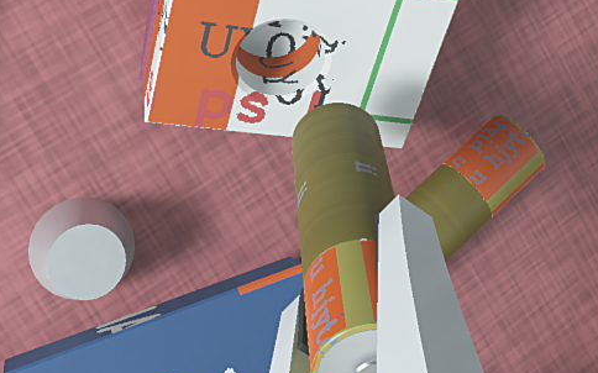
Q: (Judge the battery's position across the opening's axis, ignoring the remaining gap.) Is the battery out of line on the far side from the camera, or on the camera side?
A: On the far side from the camera, 7.6 mm.
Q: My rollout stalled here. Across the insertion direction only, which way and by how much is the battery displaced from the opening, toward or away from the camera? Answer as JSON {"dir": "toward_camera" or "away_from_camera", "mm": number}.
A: {"dir": "away_from_camera", "mm": 7.6}
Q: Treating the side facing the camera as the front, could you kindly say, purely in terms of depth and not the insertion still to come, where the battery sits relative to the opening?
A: Behind it
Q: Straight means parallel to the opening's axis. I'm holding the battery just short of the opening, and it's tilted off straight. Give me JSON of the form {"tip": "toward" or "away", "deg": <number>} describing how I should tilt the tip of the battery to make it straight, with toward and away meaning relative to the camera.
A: {"tip": "toward", "deg": 8}
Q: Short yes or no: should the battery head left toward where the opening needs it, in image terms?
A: Yes
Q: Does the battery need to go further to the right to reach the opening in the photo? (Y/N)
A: N
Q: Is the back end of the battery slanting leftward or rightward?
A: It slants leftward.
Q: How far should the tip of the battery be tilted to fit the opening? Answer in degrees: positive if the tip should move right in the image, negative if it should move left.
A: -4°
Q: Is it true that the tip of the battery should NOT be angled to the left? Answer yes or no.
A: no
